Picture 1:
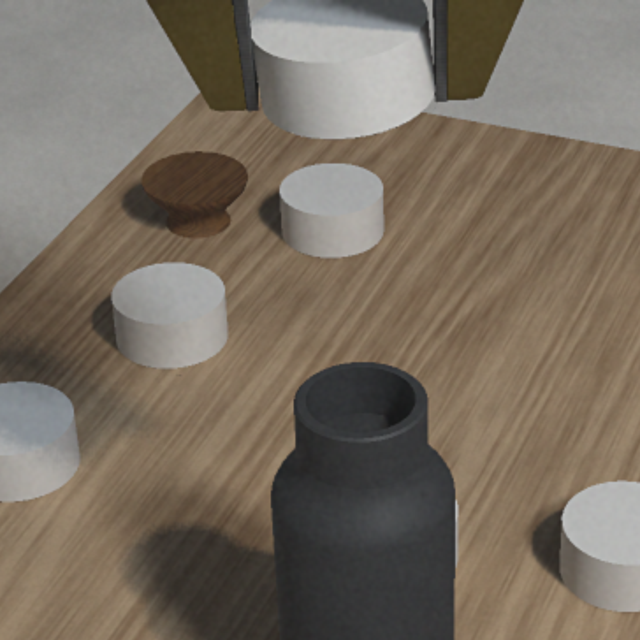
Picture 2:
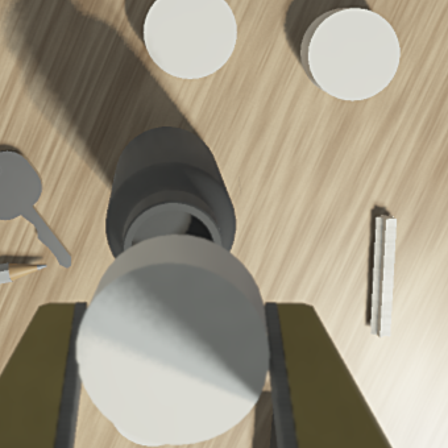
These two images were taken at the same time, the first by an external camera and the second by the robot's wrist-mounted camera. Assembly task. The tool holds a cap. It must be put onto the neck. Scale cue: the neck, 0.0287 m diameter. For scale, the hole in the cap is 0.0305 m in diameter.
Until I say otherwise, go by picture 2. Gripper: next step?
Tilt the cap's rear end 5.4° right, pivoting on its leading end. Shift the cap 7.9 mm away from the camera. Then guide it straight on.
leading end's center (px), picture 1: [348, 95]
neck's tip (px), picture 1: [360, 399]
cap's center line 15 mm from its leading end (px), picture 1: [339, 26]
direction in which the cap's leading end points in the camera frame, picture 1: [0.07, 0.78, 0.62]
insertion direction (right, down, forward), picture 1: [-0.02, 0.80, 0.60]
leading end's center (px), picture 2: [178, 317]
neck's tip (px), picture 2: [172, 251]
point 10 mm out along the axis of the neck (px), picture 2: [173, 262]
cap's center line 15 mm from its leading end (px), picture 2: [172, 352]
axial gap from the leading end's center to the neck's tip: 67.9 mm
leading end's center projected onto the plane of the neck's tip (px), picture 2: [170, 223]
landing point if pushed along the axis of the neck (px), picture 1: [356, 377]
